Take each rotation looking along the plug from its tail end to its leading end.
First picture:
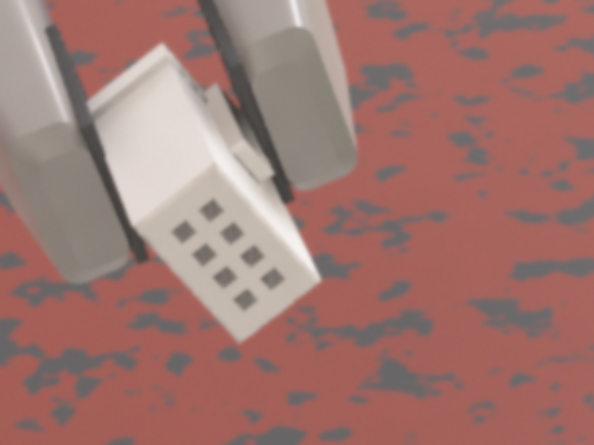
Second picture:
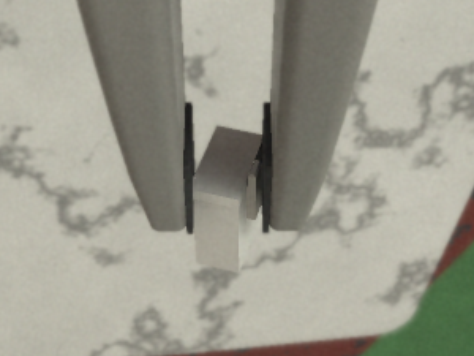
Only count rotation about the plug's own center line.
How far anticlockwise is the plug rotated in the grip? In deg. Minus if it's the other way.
-17
